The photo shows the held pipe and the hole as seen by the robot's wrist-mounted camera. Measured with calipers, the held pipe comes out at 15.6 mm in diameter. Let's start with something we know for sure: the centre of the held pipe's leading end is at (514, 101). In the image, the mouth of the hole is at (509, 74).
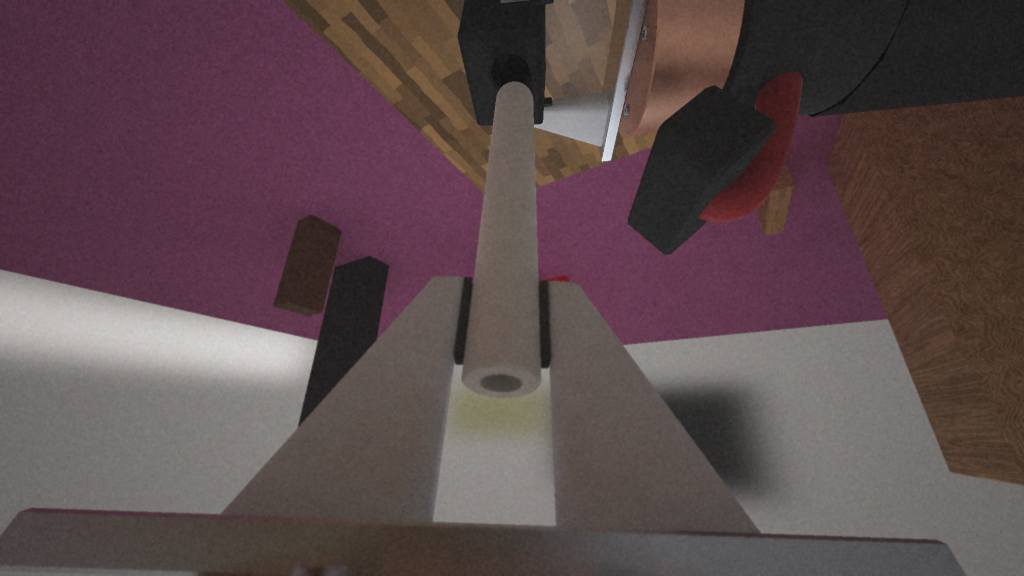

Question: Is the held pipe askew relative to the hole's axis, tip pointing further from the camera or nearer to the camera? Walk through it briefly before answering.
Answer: Tip at (514, 101)
50 mm back along its center line: (511, 168)
If it were straight, that would be at (505, 200)
The difference has a component of 27.4 px nearer to the camera
At about 1.84 px/mm, that's 27.4 / 1.84 = 14.9 mm
Its tail end leans asin(14.9 / 50) = 17° that way, so its tip points further from the camera
=> further
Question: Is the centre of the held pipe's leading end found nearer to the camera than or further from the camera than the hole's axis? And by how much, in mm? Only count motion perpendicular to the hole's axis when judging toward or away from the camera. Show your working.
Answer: Tip at (514, 101), hole at (509, 74)
Gap along the axis ≈ 9.3 mm
Pushed straight in, it lands at (516, 86)
Its miss has a component of 10.7 px further from the camera
Scale that way ≈ 2.18 px/mm
Offset = 10.7 / 2.18 = 4.9 mm
=> 4.9 mm further
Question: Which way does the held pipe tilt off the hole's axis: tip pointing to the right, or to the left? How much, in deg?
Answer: 1 degree left
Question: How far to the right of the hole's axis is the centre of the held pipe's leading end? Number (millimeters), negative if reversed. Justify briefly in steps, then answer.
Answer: Tip at (514, 101), hole at (509, 74)
Gap along the axis ≈ 9.3 mm
Pushed straight in, it lands at (516, 86)
Its miss has a component of 7.3 px to the right
Scale that way ≈ 2.37 px/mm
Offset = 7.3 / 2.37 = 3.1 mm
=> +3.1
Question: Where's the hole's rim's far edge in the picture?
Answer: (508, 91)
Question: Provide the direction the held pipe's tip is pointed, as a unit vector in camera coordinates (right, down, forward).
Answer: [0.03, -0.78, 0.63]
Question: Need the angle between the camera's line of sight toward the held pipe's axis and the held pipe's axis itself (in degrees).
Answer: 23
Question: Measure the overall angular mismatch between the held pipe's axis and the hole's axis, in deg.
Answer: 17
